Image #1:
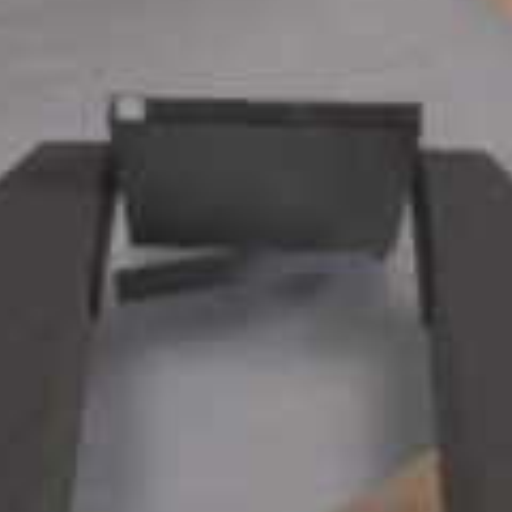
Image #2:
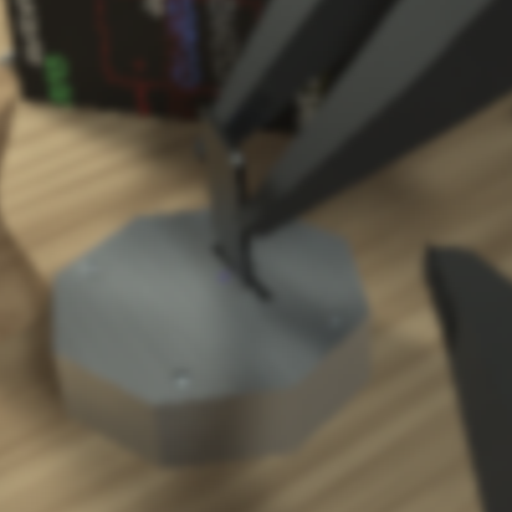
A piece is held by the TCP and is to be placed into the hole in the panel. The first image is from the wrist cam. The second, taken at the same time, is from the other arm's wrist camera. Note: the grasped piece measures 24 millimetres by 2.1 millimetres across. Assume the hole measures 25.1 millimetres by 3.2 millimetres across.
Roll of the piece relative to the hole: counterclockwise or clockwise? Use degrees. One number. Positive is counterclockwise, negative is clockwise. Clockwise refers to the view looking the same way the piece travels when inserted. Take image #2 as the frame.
-11
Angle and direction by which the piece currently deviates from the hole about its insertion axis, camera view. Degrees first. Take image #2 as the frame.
11° clockwise
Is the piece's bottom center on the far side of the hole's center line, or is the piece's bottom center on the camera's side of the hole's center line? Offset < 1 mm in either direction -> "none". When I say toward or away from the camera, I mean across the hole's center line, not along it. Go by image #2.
none
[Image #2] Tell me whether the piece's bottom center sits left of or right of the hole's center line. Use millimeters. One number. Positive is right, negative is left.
-1.7
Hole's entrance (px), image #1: (250,265)
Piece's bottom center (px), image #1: (263,239)
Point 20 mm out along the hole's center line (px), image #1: (250,194)
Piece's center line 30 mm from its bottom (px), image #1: (266,120)
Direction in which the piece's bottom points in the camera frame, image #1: [-0.06, 0.34, 0.94]
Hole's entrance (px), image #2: (241,271)
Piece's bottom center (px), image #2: (232,259)
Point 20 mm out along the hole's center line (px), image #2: (235,196)
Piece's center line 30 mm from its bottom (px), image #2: (222,142)
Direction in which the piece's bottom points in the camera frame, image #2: [0.05, 0.81, 0.59]
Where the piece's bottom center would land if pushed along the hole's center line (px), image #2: (233,270)
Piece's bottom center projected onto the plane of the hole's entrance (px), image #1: (263,250)
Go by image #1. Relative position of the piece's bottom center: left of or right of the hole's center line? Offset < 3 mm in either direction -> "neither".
neither
